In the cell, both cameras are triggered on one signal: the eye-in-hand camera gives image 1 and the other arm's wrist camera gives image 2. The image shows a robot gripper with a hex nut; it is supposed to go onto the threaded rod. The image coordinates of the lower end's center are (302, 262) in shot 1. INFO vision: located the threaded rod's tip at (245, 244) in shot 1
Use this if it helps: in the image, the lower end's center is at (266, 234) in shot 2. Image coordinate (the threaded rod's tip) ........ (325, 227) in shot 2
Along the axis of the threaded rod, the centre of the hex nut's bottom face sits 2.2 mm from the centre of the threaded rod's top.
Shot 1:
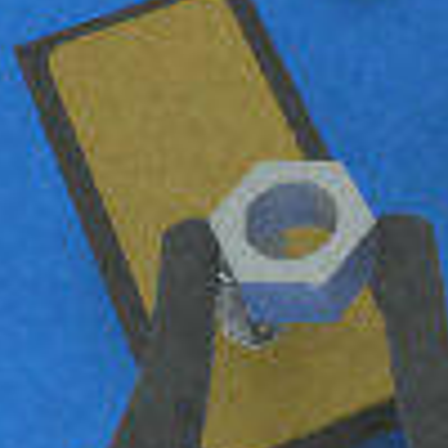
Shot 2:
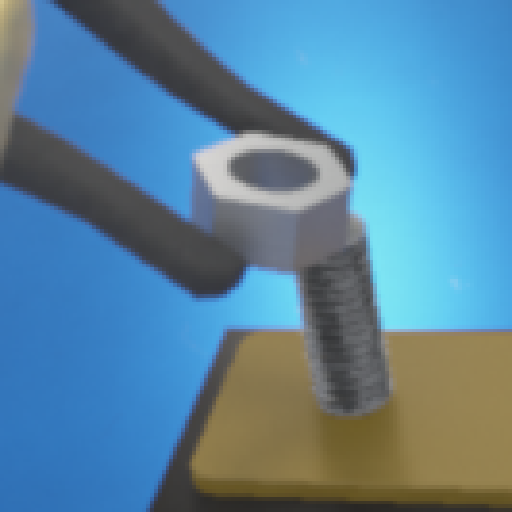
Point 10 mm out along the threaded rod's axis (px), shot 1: (240, 208)
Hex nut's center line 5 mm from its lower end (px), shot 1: (295, 238)
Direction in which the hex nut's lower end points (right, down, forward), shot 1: [0.15, 0.57, 0.81]
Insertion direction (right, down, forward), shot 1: [0.00, 0.41, 0.91]
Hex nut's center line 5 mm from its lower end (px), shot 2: (270, 196)
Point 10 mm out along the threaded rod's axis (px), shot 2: (313, 153)
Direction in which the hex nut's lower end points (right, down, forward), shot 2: [-0.08, 0.92, 0.39]
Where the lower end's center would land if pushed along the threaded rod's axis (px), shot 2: (270, 251)
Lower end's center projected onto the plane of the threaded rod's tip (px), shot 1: (302, 270)
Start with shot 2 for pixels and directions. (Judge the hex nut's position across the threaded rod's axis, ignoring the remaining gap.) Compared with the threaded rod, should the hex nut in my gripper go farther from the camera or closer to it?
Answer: It should go farther from the camera.
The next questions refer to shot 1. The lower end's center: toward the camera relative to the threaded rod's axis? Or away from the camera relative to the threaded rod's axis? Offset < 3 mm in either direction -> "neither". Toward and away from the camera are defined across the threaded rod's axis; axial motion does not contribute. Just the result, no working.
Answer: Toward
